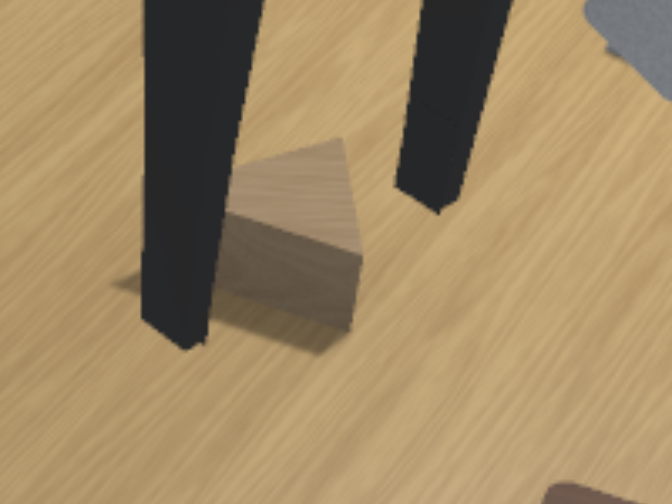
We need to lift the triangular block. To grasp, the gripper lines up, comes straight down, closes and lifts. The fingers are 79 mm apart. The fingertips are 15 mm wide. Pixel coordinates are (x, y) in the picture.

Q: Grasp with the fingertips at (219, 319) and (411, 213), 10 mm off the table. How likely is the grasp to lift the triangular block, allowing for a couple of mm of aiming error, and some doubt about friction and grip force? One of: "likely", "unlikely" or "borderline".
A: borderline
